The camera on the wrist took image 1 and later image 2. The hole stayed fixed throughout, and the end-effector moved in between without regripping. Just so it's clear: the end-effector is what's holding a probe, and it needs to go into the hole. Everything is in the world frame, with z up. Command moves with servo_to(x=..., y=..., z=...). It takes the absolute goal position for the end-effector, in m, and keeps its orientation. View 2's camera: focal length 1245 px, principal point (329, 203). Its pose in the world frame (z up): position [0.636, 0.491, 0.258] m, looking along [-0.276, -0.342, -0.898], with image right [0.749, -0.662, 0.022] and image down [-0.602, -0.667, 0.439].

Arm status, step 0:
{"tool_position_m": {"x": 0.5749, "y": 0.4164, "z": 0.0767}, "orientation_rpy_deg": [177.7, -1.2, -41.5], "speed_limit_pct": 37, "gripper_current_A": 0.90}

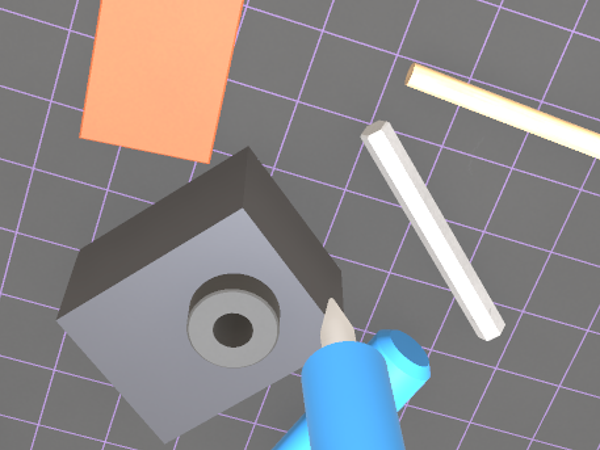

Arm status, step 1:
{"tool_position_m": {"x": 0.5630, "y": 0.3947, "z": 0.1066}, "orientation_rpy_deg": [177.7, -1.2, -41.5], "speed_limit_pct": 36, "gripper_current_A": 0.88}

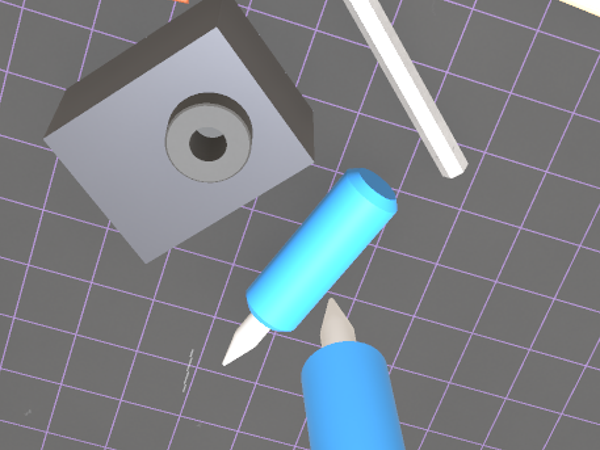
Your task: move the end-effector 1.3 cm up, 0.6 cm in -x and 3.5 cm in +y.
servo_to(x=0.5570, y=0.4297, z=0.1196)
